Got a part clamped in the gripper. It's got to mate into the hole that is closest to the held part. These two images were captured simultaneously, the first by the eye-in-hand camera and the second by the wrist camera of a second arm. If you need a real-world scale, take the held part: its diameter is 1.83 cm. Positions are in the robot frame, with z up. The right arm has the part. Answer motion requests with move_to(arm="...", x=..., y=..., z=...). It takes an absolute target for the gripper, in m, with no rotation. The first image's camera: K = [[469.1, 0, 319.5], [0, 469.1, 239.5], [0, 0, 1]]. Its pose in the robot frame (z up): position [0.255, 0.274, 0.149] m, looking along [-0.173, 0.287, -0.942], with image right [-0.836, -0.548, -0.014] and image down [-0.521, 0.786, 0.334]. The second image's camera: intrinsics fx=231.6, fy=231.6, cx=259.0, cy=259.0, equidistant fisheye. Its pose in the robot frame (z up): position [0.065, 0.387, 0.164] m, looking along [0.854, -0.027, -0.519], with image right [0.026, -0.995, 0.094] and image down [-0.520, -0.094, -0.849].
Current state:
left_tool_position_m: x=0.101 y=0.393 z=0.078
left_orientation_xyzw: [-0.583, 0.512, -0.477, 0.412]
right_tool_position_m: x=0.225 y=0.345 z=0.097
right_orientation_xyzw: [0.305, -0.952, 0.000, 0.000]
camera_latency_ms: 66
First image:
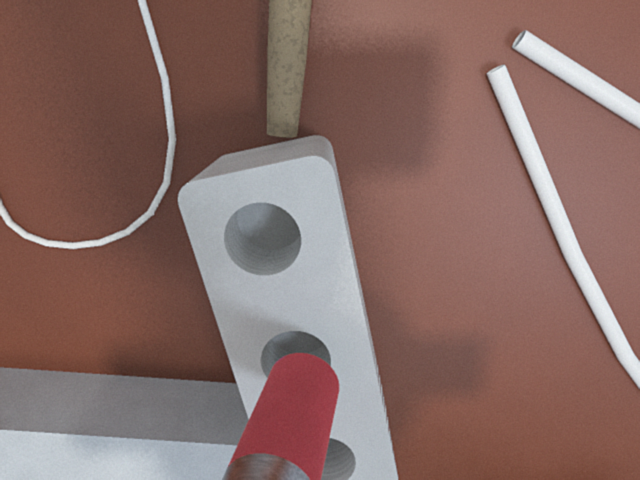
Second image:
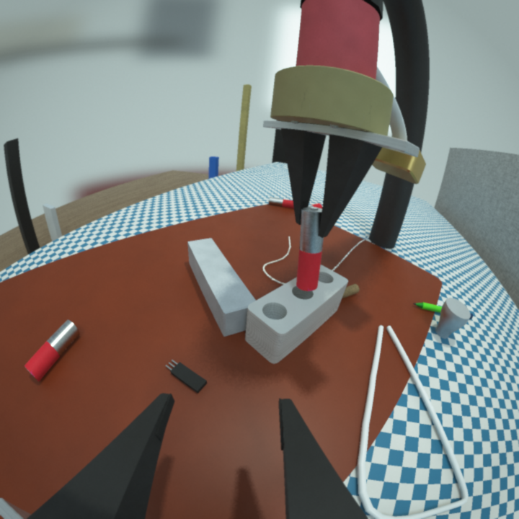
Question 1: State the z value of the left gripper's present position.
0.078 m
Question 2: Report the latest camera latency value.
66 ms
